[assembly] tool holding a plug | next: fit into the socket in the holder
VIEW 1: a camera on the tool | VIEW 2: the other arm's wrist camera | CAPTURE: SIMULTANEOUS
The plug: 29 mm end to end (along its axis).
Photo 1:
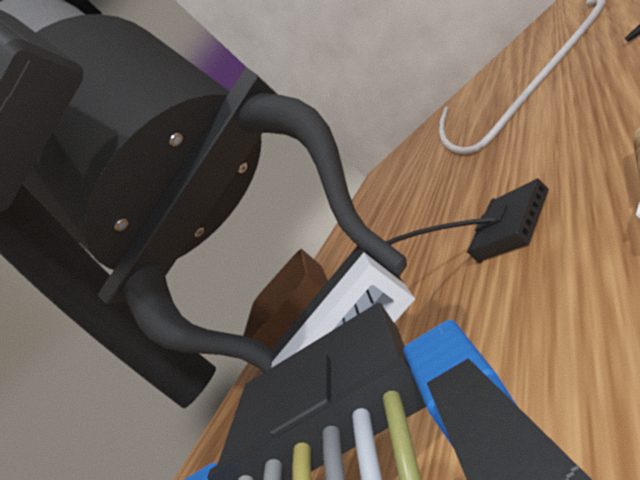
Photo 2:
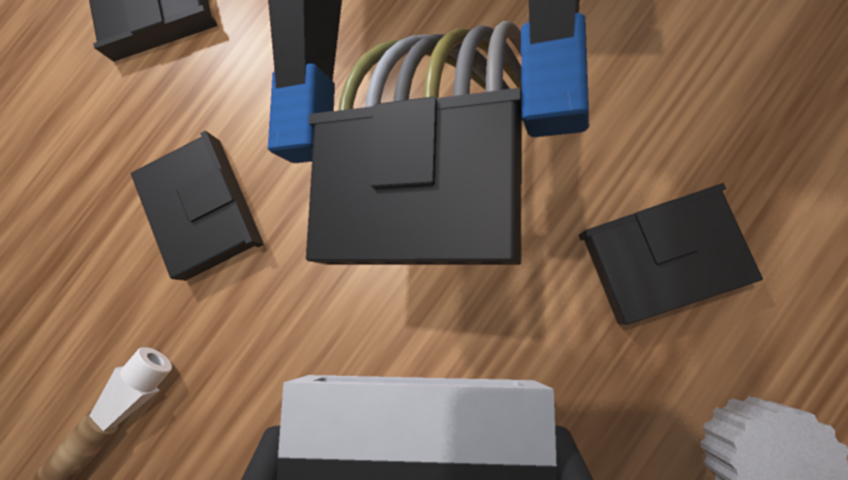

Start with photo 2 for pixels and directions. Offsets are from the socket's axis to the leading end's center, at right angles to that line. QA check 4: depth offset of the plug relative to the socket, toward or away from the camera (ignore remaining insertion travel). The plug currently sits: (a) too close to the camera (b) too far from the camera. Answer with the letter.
a
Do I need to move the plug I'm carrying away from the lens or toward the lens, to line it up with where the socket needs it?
I need to move it away from the lens.
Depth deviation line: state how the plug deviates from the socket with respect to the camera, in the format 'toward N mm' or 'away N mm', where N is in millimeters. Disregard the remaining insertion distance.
toward 10.3 mm
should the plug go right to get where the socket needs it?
yes
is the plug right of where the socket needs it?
no
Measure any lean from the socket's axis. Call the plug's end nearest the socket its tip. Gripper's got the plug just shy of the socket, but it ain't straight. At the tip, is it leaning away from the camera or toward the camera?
Away
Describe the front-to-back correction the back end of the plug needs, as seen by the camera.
Leaning away from the camera
